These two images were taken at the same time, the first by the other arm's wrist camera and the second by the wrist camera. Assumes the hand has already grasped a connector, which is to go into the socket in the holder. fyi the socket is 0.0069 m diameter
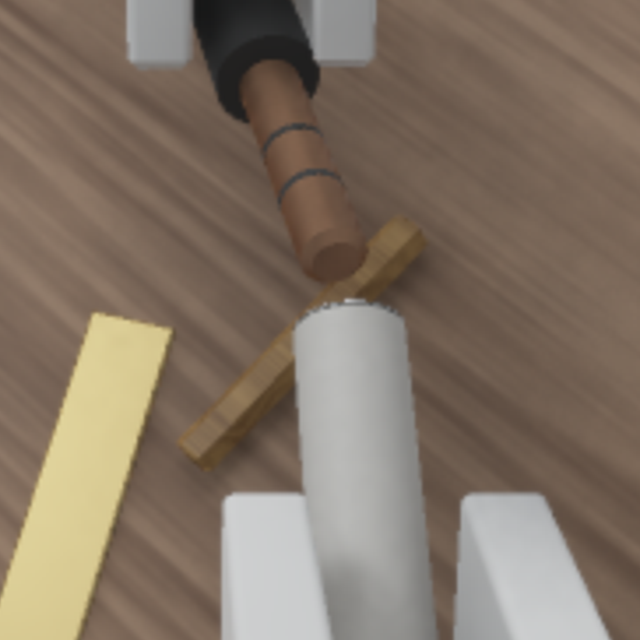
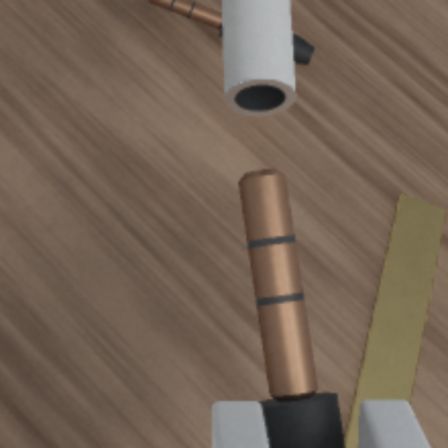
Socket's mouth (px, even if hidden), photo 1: (348, 328)
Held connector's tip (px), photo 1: (336, 262)
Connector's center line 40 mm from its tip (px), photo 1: (248, 30)
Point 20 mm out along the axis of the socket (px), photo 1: (332, 135)
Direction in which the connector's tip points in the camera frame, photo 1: [0.16, 0.60, -0.78]
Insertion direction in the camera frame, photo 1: [0.02, 0.85, -0.53]
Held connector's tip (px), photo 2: (260, 171)
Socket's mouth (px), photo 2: (260, 98)
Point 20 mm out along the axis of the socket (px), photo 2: (266, 235)
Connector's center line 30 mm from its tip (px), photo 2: (294, 399)
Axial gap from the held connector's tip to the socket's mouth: 9.0 mm
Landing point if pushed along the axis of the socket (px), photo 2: (258, 113)
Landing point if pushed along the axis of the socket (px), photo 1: (344, 350)
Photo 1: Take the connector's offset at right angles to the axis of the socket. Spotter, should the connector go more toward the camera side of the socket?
Yes
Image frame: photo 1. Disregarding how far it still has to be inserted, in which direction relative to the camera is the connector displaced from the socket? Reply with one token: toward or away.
away
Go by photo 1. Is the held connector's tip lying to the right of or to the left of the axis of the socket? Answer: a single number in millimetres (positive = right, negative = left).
-0.6
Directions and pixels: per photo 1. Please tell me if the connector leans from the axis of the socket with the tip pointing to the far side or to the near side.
Near side
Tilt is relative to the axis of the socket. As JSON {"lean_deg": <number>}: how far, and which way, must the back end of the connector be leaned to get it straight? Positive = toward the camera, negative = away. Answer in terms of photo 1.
{"lean_deg": 19}
